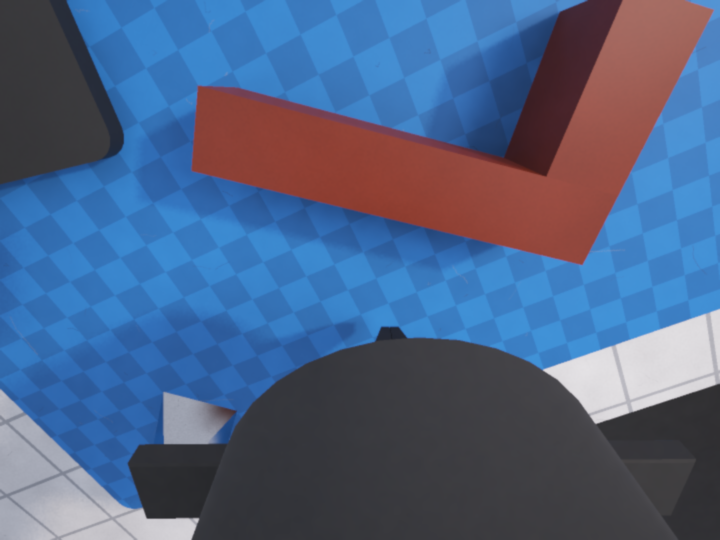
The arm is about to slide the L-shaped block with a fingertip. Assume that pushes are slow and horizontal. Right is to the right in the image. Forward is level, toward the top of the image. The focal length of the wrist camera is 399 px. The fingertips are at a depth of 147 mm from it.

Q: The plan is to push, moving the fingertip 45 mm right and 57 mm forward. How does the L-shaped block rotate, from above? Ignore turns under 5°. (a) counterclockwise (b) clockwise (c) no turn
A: a

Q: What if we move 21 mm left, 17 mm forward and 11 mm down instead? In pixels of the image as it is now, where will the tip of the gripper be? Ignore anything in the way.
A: (332, 276)

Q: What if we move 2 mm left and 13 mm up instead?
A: (386, 352)

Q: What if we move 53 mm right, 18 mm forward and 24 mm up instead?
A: (573, 323)

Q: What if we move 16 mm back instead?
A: (388, 366)

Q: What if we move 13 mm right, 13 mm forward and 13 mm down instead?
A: (421, 284)

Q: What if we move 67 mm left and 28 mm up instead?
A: (175, 380)
